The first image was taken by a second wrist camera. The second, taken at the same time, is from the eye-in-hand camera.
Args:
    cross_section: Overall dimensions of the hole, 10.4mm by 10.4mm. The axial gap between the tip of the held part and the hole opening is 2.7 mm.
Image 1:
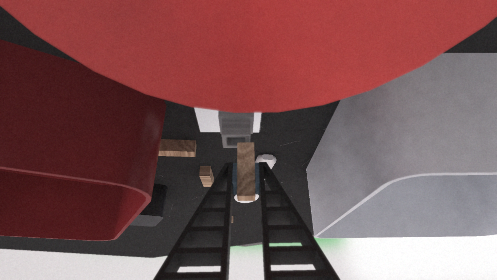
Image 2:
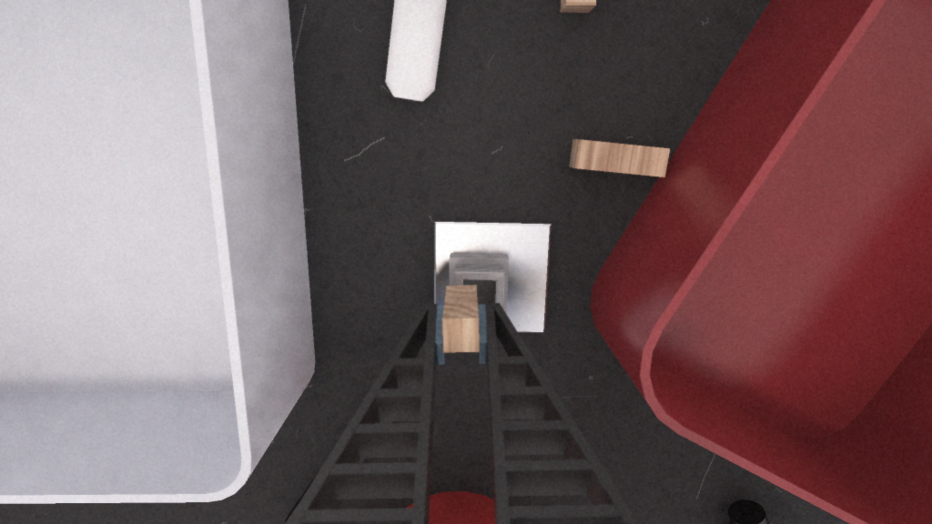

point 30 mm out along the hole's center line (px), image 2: (482, 331)

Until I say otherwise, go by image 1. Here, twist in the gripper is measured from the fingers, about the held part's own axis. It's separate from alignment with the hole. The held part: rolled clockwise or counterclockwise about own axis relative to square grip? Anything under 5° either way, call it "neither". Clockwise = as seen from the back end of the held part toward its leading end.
neither
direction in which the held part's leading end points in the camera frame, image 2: [-0.01, -0.22, 0.97]
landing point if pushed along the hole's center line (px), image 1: (246, 141)
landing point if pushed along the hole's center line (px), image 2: (461, 296)
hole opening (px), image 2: (479, 296)
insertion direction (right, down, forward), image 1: [-0.01, -0.88, 0.48]
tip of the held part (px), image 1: (246, 146)
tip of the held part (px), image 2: (461, 299)
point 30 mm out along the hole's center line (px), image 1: (235, 194)
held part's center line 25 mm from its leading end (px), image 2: (461, 329)

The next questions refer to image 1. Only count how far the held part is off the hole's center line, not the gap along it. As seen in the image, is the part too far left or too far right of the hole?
Too far right

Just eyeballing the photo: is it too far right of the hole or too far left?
It's too far right.
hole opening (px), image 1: (236, 142)
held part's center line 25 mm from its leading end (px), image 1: (246, 189)
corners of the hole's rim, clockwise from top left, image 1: (226, 137), (245, 137), (245, 146), (227, 146)
